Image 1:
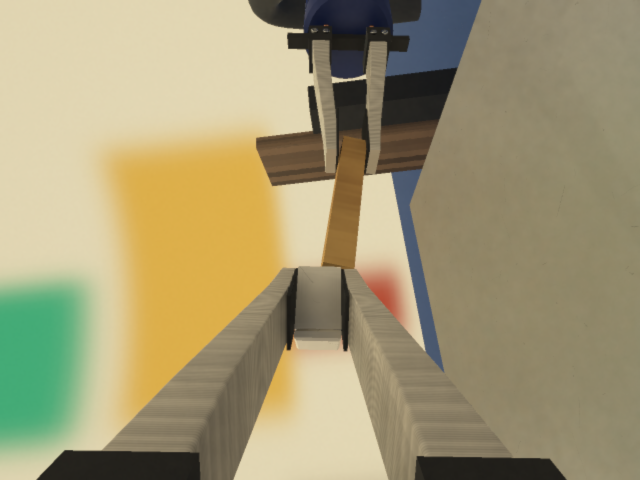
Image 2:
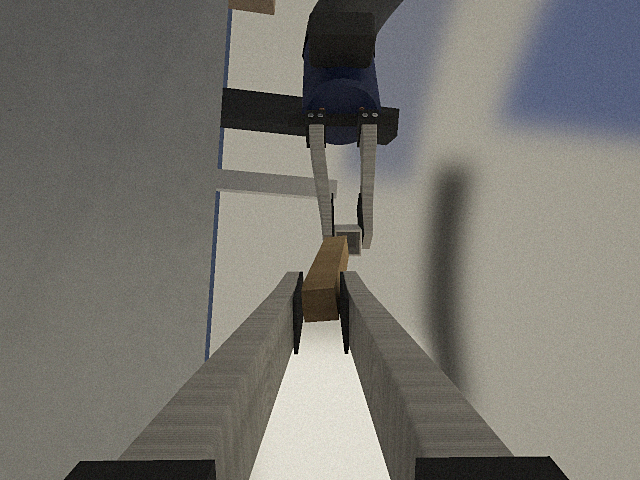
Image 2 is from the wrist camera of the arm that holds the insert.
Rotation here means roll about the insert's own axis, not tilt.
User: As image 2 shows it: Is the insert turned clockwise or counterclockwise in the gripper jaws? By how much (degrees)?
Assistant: 8° counterclockwise
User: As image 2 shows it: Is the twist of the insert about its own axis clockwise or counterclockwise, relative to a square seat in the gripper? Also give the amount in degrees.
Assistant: 8° counterclockwise
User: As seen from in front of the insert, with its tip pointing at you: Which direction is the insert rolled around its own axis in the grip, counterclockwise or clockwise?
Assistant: Clockwise
